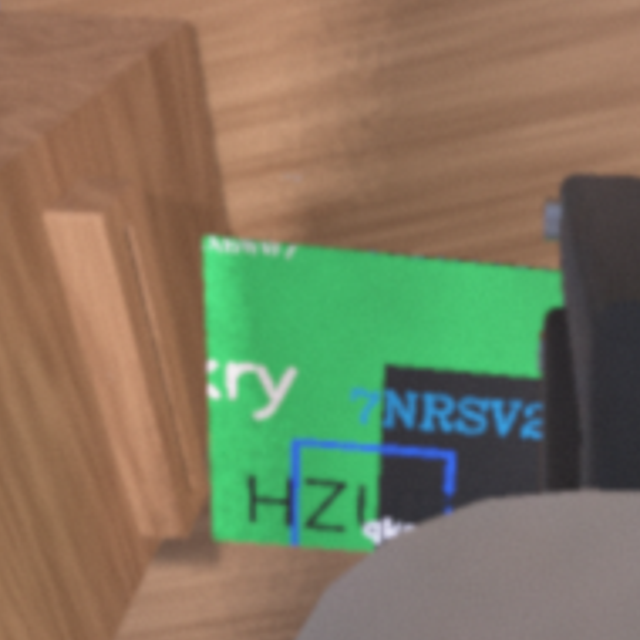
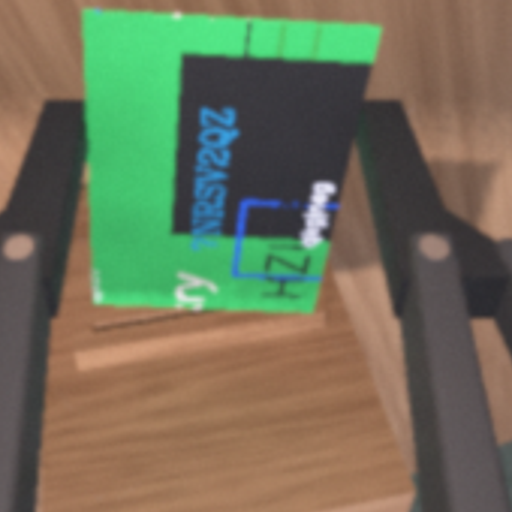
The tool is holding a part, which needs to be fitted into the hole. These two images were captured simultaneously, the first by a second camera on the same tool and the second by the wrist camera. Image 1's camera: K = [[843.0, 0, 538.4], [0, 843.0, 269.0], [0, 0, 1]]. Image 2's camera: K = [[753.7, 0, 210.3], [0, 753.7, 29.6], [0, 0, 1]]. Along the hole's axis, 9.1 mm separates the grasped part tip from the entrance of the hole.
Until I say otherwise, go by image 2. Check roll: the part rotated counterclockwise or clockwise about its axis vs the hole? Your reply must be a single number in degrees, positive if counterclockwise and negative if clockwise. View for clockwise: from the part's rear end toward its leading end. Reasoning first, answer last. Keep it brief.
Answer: Across its leading end, its midline runs from (99, 303) to (307, 311)
Matched to the hole, that would run from (98, 320) to (303, 294)
So it's rolled about 11° clockwise
=> -11
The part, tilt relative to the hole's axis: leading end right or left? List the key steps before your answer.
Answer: Leading end at (203, 307)
50 mm back along its center line: (218, 161)
If it were straight, that would be at (202, 164)
The difference has a component of 16.3 px right
At about 4.83 px/mm, that's 16.3 / 4.83 = 3.4 mm
Its rear end leans asin(3.4 / 50) = 4° that way, so its leading end points left
=> Left
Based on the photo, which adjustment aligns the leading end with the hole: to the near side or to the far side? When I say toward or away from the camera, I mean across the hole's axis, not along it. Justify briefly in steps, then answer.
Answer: Image 2: leading end at (203, 307), hole at (200, 310)
Image 1: leading end at (209, 398), hole at (164, 374)
Let g be the gap along the axis, d the offset away from image 2's camera, and s the offset to the right in image 2
s ≈ 0.7 mm
In image 2 it looks 0.6 mm out along the axis: 0.55 g + 0.84 d = 0.6
In image 1 it looks 6.8 mm out along the axis: 0.92 g + 0.33 d + 0.19 s = 6.8
Solving: g = 9.1 mm, d = -5.3 mm
=> Far side
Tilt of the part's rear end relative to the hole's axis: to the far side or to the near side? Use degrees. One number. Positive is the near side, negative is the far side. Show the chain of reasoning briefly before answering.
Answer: If it were straight, the part would be seen about 34° from end-on
It's seen about 35° from end-on
Its rear end leans 35 - 34 = 1° to the far side, so its leading end points to the near side
=> -1
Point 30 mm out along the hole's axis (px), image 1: (350, 382)
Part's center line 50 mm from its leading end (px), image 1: (526, 425)
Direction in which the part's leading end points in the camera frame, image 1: [-0.99, -0.10, -0.06]
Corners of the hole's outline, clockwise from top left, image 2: (98, 325), (297, 291), (299, 295), (99, 329)
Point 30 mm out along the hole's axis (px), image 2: (199, 235)
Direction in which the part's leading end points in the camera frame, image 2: [-0.07, 0.82, 0.57]
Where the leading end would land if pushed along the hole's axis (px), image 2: (203, 328)
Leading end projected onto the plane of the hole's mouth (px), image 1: (150, 395)
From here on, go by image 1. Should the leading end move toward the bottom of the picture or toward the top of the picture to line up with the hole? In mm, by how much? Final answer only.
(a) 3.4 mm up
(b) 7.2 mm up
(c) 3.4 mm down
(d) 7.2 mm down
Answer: a
